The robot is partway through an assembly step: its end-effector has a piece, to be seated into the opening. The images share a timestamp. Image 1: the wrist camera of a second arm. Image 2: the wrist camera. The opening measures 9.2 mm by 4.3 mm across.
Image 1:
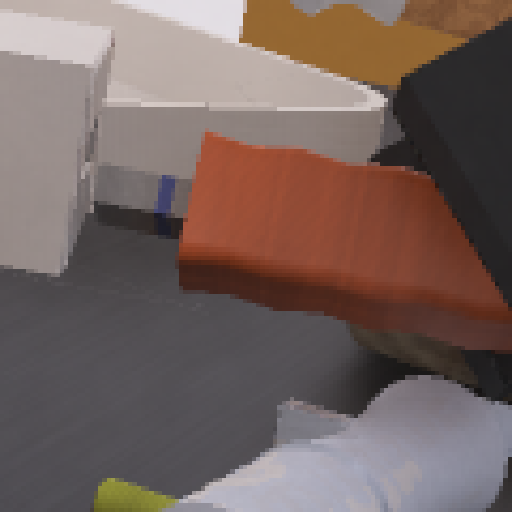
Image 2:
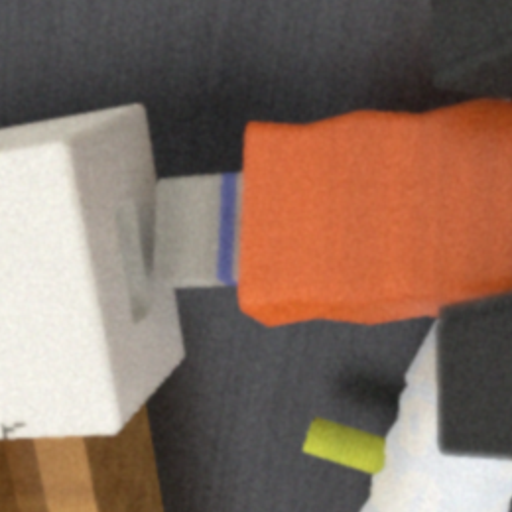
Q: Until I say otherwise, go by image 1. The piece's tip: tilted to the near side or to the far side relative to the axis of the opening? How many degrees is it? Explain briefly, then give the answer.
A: If it were straight, the piece would be seen about 87° from end-on
It's seen about 84° from end-on
Its tail end leans 87 - 84 = 3° to the near side, so its tip points to the far side
=> far side, 3°

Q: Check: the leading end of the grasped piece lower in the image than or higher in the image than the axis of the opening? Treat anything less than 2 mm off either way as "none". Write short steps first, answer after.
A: Tip at (98,193), opening at (90,147)
Gap along the axis ≈ 1.2 mm
Pushed straight in, it lands at (84,191)
Its miss has a component of 44.2 px toward the bottom of the picture
Scale that way ≈ 11.99 px/mm
Offset = 44.2 / 11.99 = 3.7 mm
=> lower

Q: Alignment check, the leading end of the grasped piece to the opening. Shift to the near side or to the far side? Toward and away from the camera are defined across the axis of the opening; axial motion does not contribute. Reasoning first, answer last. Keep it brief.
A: Image 1: tip at (98,193), opening at (90,147)
Image 2: tip at (161,234), opening at (133,263)
Let g be the gap along the axis, d the offset away from image 1's camera, and s the offset downward in image 1
s ≈ 3.7 mm
In image 1 it looks 1.3 mm out along the axis: 1.0 g + 0.05 d = 1.3
In image 2 it looks -2.0 mm across the axis (down is positive): -1.0 d - 0.02 s = -2.0
Solving: g = 1.2 mm, d = 1.9 mm
=> near side

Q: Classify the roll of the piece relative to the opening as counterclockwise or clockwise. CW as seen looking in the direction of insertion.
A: clockwise
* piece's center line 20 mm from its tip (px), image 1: (337,240)
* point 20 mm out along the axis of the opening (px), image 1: (332,189)
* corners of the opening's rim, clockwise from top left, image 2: (113,211), (132,198), (151,310), (134,327)
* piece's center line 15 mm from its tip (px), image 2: (353,223)
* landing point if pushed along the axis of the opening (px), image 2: (147,236)

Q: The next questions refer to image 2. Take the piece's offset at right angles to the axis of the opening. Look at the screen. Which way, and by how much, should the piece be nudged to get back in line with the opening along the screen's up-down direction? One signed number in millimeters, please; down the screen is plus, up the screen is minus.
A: +1.9 mm

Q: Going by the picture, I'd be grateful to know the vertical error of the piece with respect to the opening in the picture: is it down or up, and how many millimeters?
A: Up, 1.9 mm
